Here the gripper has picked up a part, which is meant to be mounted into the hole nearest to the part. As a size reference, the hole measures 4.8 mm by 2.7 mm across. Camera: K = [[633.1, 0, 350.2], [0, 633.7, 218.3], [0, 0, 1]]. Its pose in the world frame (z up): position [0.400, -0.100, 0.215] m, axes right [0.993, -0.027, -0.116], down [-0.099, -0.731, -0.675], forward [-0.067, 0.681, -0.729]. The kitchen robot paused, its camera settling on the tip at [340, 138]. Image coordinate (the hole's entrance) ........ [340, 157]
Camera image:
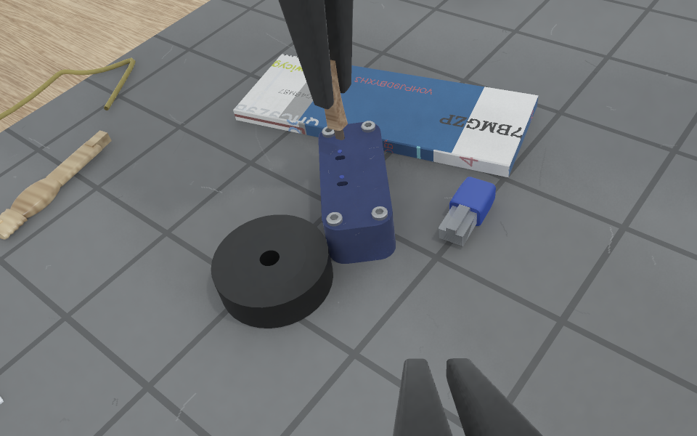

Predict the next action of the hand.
Tilt the part's rear end 2° to the right and 4° toward the viewer, pivoting on its tip. Twist it 37° anticlockwise, as seen from its rear end. Move the part 1 mm to the left and 3 mm toward the viewer. Then slide it straight in.
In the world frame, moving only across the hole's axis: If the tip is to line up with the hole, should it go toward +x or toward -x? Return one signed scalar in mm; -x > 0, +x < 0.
1
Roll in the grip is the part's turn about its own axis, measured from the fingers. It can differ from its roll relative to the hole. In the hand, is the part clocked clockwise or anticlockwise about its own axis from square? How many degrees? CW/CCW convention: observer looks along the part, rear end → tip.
Unclear from this view: somewhere between 26° clockwise and 10° anticlockwise. I'd look again from closer, or from another side.
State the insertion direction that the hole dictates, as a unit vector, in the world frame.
[0.00, 0.00, -1.00]
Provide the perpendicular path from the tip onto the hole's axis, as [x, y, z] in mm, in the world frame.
[-1.2, -3.0, 0.0]
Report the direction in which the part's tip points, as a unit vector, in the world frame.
[0.04, -0.07, -1.00]
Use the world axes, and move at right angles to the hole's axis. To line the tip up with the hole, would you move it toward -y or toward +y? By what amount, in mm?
3 mm -y
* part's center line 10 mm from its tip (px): [336, 119]
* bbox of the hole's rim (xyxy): [335, 155, 345, 160]
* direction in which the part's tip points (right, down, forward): [0.16, 0.72, 0.68]
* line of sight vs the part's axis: 55°
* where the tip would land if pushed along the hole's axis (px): [342, 153]
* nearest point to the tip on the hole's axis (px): [337, 142]
